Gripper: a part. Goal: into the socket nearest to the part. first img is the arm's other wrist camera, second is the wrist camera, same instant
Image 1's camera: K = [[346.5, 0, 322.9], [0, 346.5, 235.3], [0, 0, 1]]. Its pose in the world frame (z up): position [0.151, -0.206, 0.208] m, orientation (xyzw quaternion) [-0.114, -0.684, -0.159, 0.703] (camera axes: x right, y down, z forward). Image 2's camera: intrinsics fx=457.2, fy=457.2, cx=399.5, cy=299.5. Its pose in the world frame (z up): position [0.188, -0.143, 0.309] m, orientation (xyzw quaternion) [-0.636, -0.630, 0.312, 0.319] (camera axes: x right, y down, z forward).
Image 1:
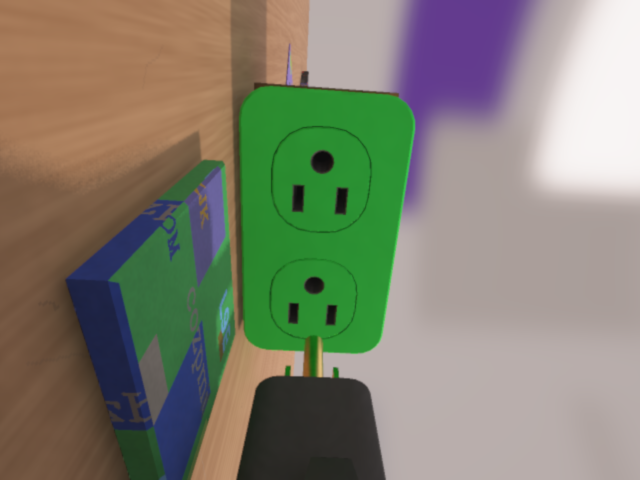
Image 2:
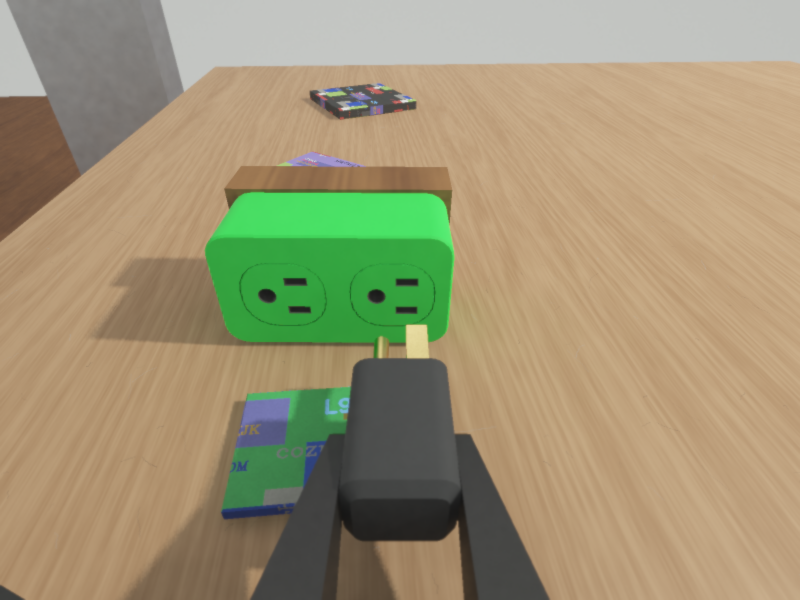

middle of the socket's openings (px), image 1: (313, 301)
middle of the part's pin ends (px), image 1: (312, 359)
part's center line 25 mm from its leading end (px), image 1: (310, 447)
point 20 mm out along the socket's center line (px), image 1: (312, 340)
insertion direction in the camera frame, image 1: [-0.01, -0.37, 0.93]
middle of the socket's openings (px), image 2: (392, 296)
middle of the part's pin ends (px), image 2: (399, 341)
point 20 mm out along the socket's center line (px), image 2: (391, 332)
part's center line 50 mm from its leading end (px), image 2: (400, 485)
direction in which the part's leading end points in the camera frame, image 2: [0.00, -0.60, 0.80]
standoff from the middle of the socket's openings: 24.3 mm
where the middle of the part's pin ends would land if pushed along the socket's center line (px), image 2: (399, 296)
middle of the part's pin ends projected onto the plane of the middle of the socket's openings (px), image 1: (313, 308)
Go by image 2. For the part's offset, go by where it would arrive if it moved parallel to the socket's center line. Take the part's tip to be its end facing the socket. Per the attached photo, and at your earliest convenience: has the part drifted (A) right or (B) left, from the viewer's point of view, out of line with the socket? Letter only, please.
A
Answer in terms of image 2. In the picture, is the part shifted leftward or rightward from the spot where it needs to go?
It's shifted rightward.
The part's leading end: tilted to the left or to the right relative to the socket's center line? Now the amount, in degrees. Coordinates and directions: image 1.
0°
